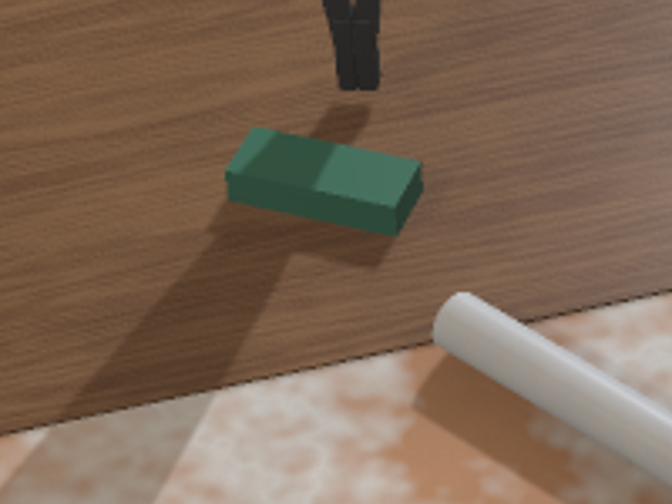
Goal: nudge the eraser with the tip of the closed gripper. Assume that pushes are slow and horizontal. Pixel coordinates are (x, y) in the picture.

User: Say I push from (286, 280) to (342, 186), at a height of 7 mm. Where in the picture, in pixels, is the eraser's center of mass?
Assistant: (324, 181)

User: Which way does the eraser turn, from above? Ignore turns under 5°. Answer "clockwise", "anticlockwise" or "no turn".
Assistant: anticlockwise
